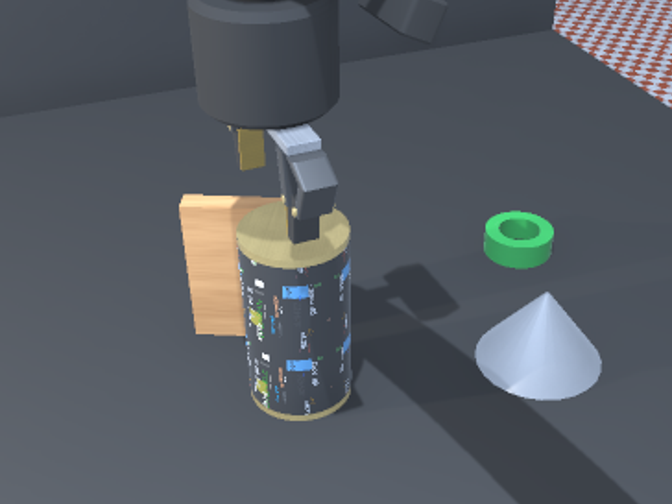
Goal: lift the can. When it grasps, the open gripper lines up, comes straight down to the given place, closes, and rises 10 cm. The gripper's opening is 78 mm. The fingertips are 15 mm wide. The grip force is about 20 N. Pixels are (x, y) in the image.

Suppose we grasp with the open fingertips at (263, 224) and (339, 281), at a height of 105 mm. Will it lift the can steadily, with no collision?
Yes.
